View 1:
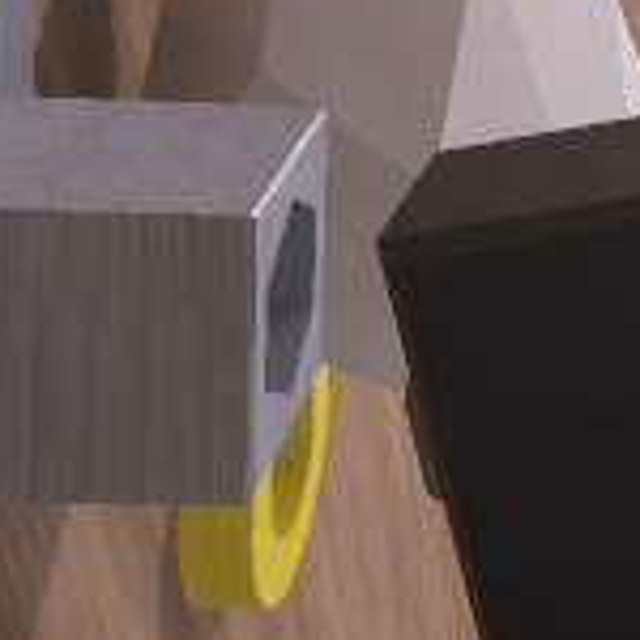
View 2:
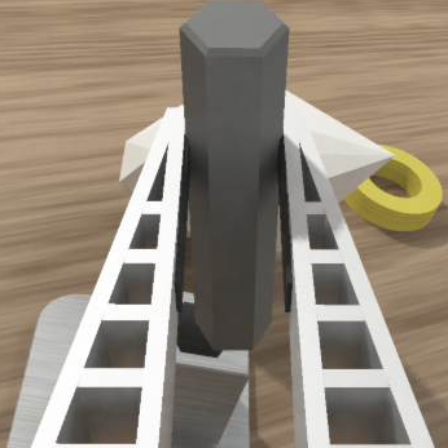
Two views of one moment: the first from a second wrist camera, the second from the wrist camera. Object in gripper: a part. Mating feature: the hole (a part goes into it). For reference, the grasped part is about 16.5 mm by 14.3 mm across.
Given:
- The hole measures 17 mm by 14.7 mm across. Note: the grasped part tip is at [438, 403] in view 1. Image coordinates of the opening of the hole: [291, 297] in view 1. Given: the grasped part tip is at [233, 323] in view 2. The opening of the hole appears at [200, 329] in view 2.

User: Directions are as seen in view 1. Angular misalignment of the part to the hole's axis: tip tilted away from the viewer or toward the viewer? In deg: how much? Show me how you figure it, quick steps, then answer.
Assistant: If it were straight, the part would be seen about 81° from end-on
It's seen about 70° from end-on
Its rear end leans 81 - 70 = 11° toward the viewer, so its tip points away from the viewer
Final answer: 11° away

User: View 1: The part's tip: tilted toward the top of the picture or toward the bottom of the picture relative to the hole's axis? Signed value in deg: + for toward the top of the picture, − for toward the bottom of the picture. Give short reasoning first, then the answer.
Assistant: Tip at [438, 403]
10 mm back along its center line: [564, 381]
If it were straight, that would be at [569, 406]
The difference has a component of 24.7 px toward the top of the picture
At about 13.59 px/mm, that's 24.7 / 13.59 = 1.8 mm
Its rear end leans asin(1.8 / 10) = 10° that way, so its tip points toward the bottom of the picture
Final answer: -10

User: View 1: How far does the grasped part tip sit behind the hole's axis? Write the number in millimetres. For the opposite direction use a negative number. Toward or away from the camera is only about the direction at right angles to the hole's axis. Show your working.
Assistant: View 1: tip at [438, 403], hole at [291, 297]
View 2: tip at [233, 323], hole at [200, 329]
Let g be the gap along the axis, d the offset away from view 1's camera, and s the offset downward in view 1
s ≈ 7.7 mm
In view 1 it looks 11.9 mm out along the axis: 0.98 g + 0.22 d = 11.9
In view 2 it looks 3.6 mm out along the axis: 0.64 g + 0.75 d - 0.18 s = 3.6
Solving: g = 13.2 mm, d = -4.6 mm
Final answer: -4.6
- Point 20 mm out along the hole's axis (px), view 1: [543, 303]
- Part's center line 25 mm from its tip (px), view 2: [233, 250]
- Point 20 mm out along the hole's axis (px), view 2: [221, 272]
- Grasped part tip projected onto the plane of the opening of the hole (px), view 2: [218, 360]
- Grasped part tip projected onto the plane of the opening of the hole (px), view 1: [263, 399]
